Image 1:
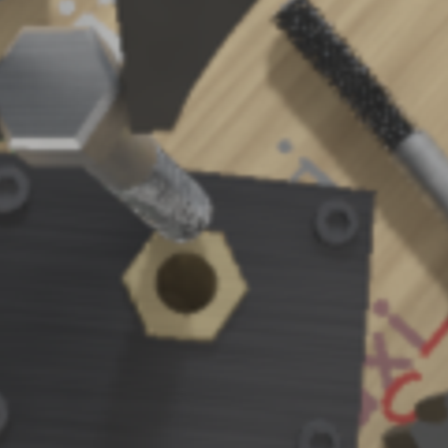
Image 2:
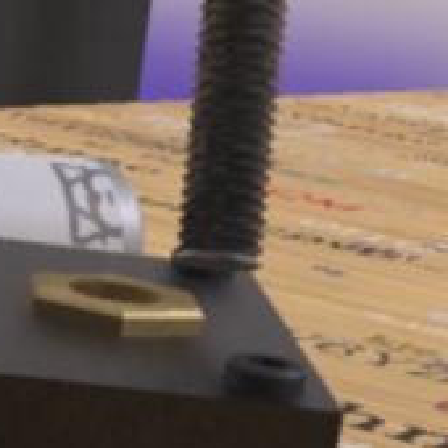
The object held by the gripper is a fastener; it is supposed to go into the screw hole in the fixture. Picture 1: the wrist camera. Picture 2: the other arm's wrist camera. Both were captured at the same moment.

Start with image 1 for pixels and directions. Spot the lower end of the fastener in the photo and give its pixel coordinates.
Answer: (183, 214)
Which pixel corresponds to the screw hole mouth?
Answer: (186, 283)
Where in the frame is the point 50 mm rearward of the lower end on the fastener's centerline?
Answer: (70, 104)
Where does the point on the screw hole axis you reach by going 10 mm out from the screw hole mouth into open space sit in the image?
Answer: (194, 270)
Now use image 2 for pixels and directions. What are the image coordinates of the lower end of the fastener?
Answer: (217, 264)
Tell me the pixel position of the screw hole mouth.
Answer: (116, 292)
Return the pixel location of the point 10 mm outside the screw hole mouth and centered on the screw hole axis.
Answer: (132, 178)
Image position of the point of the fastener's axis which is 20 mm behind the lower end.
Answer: (240, 42)
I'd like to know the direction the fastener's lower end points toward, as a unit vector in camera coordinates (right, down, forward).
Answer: [-0.10, 0.99, -0.11]
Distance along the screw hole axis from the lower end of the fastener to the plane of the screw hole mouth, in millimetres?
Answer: 3.2 mm
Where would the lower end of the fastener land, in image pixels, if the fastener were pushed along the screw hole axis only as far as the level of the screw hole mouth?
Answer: (212, 300)
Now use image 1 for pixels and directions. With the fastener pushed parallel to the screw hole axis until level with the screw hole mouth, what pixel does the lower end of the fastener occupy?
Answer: (180, 218)
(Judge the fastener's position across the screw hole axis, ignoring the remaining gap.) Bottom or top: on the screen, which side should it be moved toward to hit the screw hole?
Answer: bottom
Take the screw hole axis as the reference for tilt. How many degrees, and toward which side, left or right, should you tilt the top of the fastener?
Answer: 18.9 degrees, right
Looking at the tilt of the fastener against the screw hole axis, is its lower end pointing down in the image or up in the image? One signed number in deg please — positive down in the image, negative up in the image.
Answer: 1.6
